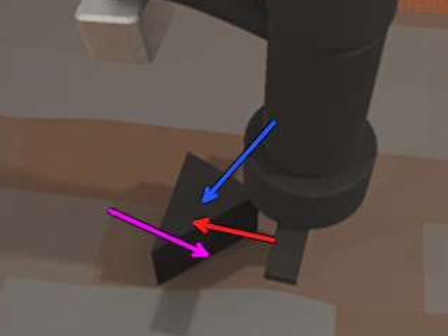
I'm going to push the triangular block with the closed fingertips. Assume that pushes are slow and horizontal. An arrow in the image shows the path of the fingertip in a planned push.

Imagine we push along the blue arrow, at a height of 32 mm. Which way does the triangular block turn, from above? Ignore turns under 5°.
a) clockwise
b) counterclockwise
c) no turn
c
